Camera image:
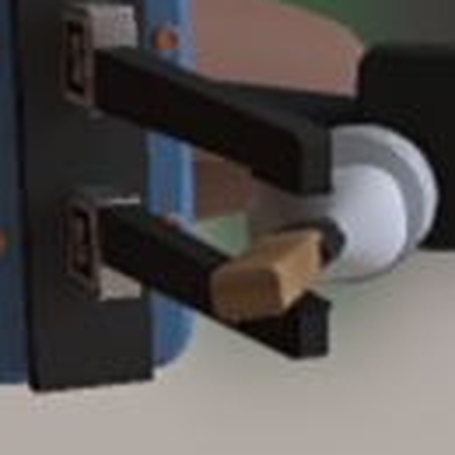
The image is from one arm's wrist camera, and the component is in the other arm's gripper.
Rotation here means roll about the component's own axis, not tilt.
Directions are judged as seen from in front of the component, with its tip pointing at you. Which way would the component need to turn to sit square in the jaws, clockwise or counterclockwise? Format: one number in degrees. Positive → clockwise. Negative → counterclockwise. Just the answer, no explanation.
+10

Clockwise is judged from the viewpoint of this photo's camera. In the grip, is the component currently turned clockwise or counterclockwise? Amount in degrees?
10° counterclockwise
